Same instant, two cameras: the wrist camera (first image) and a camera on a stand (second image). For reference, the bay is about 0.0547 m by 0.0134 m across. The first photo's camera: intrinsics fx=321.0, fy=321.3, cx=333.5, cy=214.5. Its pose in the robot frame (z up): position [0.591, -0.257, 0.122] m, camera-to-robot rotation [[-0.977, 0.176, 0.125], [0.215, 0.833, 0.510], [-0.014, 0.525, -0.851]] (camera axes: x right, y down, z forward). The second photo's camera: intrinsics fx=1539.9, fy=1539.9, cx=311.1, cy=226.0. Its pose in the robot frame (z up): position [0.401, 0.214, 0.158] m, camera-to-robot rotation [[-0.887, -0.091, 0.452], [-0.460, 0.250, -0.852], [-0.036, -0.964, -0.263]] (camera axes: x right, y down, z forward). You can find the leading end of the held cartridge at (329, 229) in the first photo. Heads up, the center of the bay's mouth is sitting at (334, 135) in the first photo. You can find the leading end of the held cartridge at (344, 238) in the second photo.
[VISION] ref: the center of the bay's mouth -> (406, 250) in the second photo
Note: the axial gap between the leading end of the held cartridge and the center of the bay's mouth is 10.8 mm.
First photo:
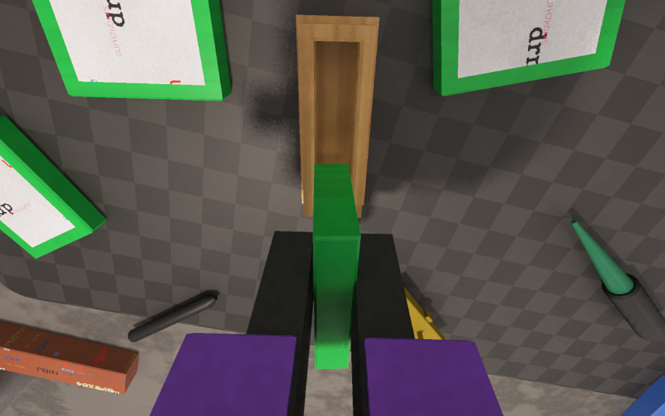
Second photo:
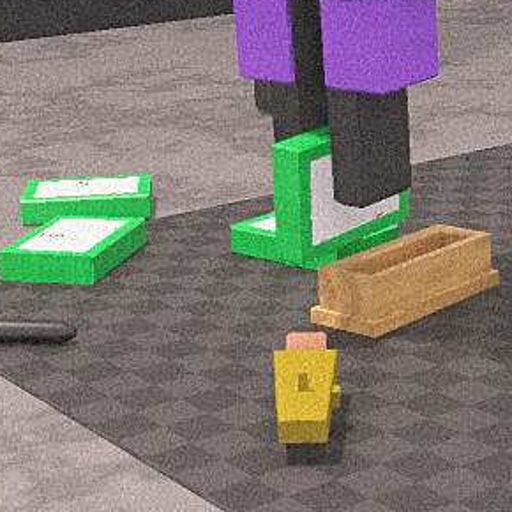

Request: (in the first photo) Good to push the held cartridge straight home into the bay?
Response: No. Tilt the held cartridge's tail end 3 degrees to the left and 3 degrees nearer to the camera, pivoting on its leading end. Move the held cartridge 30 mm nearer to the camera. Then guide it straight in.

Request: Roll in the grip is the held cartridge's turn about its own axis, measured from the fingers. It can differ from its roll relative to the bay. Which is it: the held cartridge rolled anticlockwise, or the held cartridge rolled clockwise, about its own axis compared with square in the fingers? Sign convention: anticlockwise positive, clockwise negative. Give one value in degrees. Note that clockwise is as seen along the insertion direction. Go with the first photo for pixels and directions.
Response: 0
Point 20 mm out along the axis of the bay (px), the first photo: (333, 158)
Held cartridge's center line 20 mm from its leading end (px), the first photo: (331, 270)
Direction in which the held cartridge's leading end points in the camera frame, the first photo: [-0.04, -0.57, 0.82]
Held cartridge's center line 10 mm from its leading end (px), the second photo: (343, 208)
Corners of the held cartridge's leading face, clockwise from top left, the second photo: (279, 259), (383, 214), (405, 219), (301, 265)
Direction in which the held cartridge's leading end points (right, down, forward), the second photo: [0.03, 0.94, 0.34]
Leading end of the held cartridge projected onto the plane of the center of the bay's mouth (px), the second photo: (345, 272)
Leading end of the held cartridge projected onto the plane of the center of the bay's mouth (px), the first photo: (330, 213)

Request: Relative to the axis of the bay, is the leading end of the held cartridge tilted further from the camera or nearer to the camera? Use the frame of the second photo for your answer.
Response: Further

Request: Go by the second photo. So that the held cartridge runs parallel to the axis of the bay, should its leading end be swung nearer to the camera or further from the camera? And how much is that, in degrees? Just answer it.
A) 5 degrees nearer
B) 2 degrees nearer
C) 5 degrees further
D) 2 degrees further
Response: A
